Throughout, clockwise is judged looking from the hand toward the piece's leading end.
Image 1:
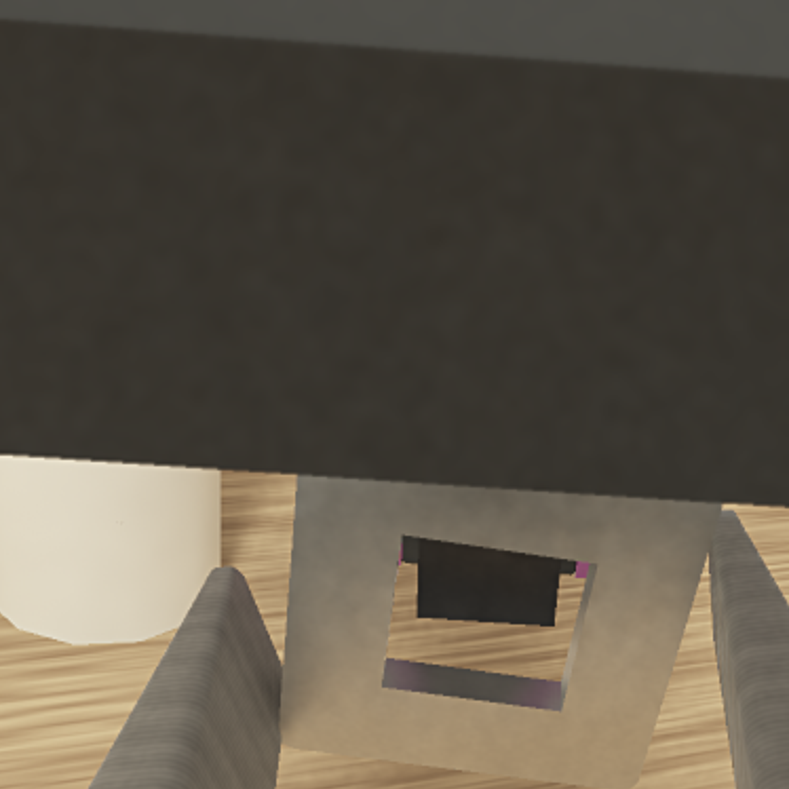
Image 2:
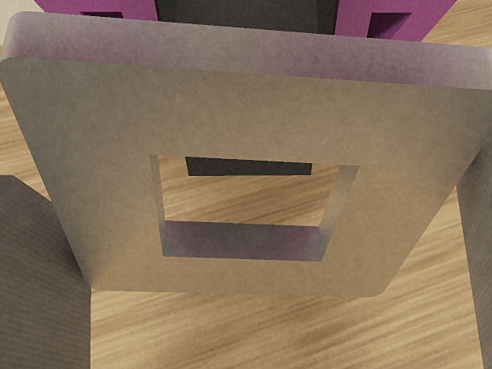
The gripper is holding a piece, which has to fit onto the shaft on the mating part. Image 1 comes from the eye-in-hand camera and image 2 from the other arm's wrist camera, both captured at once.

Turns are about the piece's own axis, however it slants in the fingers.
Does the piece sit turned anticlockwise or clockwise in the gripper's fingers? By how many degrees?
18° clockwise

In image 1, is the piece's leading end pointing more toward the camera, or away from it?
away

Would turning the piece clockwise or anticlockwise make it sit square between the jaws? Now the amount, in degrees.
18° anticlockwise
